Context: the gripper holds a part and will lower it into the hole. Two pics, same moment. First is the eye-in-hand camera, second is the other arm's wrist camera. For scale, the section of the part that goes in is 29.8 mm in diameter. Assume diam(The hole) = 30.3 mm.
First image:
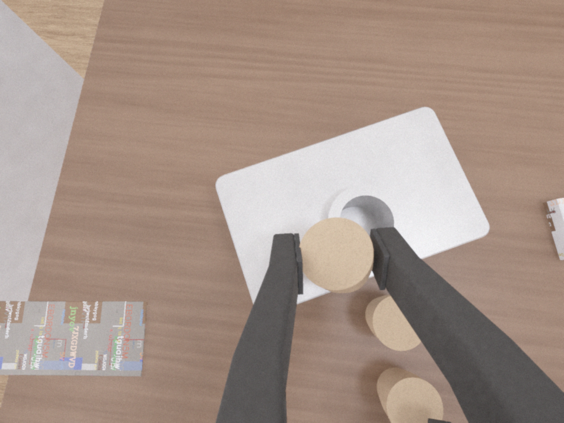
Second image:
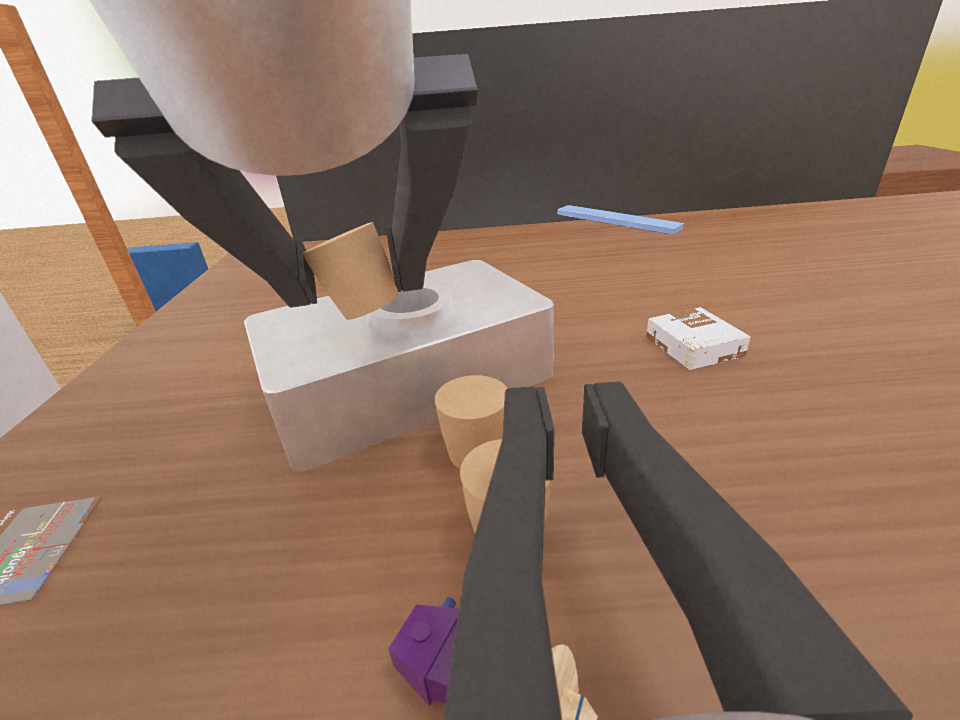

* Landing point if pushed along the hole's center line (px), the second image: (376, 326)
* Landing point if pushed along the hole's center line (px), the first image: (341, 267)
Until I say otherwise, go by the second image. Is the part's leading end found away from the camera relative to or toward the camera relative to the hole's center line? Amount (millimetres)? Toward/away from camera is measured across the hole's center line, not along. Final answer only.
24.3 mm toward
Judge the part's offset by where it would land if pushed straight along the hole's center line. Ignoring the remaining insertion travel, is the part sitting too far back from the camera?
No.
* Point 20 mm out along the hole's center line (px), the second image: (402, 260)
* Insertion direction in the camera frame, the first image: [0.03, 0.19, 0.98]
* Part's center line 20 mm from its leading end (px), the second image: (350, 263)
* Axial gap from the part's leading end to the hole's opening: 10.0 mm
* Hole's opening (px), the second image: (408, 299)
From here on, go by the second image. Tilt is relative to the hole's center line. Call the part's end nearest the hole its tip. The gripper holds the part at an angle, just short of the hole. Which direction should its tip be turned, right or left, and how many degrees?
Left, 16 degrees
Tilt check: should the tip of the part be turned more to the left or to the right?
left
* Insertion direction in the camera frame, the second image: [0.07, 0.85, 0.52]
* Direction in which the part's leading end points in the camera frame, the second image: [0.37, 0.85, 0.36]
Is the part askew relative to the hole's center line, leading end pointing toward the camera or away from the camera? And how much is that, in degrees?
12° toward
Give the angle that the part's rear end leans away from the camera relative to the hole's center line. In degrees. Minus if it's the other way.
12
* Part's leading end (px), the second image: (372, 306)
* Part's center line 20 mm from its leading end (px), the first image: (338, 258)
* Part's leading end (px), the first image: (344, 267)
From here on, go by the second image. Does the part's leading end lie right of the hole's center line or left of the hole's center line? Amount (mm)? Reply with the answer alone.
16.8 mm left
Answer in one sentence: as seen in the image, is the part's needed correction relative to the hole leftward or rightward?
Its needed correction is rightward.
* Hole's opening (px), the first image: (366, 221)
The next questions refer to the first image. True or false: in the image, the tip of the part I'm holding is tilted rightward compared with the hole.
True
